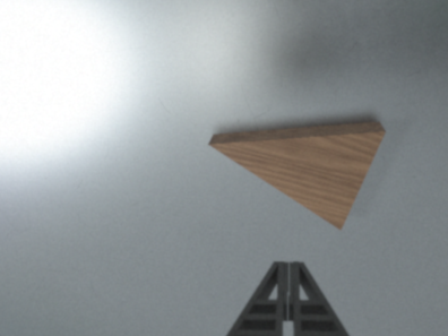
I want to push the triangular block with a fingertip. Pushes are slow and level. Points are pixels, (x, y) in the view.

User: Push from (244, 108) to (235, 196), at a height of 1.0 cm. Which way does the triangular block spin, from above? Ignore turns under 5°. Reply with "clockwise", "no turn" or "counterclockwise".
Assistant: counterclockwise
